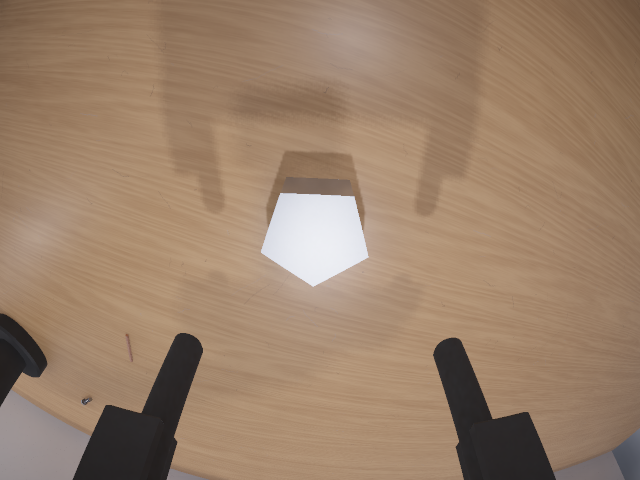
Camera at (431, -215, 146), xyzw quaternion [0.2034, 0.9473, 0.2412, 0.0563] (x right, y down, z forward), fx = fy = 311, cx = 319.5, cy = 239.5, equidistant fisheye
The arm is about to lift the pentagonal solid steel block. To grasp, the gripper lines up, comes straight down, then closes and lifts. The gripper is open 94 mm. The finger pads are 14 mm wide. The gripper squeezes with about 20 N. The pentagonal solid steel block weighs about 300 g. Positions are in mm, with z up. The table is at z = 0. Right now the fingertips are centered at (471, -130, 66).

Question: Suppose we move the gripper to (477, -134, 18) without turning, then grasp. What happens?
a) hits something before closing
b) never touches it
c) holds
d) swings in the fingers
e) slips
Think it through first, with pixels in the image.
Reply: Open fingertips: (216, 277) and (397, 280)
Their height above the table: 18 mm
Way in: clear.
The fingers overlap it by 5 mm from their tips.
They meet a corner or a slope.
That's too steep for friction to hold.
Answer: e

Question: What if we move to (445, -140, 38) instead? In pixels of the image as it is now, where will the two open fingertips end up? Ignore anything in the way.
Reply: (254, 271) and (465, 273)

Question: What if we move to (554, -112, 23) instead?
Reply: (146, 340) and (284, 353)

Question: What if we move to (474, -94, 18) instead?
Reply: (258, 327) and (418, 328)

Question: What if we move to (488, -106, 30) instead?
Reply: (225, 334) and (396, 337)

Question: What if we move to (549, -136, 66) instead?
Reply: (95, 362) and (260, 389)

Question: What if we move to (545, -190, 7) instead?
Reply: (94, 229) and (233, 230)

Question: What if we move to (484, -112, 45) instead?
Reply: (217, 344) and (405, 348)
